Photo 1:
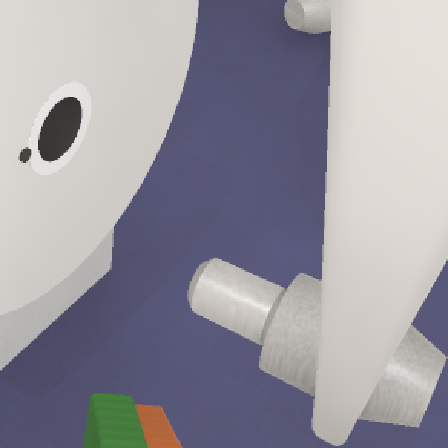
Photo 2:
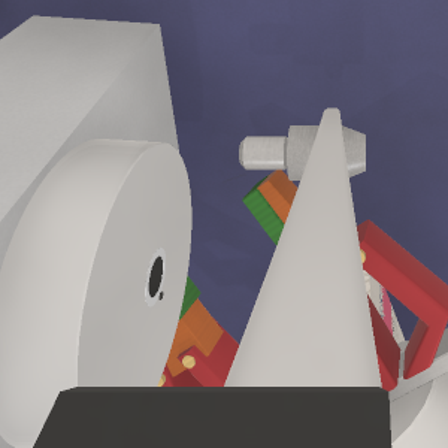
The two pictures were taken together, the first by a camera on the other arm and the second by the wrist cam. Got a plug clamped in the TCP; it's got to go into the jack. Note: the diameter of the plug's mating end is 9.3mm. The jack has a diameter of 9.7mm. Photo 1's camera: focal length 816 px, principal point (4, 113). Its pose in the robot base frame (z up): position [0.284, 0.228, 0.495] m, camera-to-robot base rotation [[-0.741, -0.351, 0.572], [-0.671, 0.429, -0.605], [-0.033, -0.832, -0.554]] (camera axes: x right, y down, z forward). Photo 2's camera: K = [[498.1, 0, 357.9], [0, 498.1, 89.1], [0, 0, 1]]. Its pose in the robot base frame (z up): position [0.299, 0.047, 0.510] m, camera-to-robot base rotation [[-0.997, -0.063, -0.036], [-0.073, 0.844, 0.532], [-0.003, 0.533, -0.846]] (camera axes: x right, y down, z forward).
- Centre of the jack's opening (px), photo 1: (60, 129)
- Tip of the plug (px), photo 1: (197, 281)
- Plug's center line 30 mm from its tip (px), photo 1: (392, 373)
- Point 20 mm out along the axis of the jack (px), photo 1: (186, 187)
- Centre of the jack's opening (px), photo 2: (156, 276)
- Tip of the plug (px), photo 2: (241, 152)
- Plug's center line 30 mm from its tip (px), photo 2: (347, 152)
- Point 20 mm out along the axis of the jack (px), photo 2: (237, 280)
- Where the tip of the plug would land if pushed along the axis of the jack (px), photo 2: (185, 149)
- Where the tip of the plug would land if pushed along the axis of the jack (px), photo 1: (116, 237)
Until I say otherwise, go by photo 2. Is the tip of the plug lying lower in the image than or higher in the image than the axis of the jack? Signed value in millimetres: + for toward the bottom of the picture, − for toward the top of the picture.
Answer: -32.8
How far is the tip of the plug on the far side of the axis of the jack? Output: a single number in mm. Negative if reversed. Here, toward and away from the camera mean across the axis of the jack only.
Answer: +9.9
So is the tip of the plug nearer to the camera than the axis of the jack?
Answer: No
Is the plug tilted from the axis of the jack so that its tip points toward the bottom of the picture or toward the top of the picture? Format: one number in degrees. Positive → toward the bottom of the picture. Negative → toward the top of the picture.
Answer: +3
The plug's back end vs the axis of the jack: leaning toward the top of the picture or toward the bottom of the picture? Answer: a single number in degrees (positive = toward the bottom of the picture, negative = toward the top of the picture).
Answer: -3
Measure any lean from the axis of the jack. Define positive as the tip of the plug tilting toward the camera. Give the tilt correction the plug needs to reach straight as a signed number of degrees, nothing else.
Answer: 3
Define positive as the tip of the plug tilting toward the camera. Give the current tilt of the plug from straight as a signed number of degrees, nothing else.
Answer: -3
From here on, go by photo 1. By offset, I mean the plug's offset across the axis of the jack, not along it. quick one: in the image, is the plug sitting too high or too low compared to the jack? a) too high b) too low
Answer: b
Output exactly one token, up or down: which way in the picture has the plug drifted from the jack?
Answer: down
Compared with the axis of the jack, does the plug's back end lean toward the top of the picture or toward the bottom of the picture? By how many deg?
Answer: Up, 3°
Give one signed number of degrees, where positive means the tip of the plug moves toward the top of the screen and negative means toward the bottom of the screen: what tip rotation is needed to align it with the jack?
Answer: 3
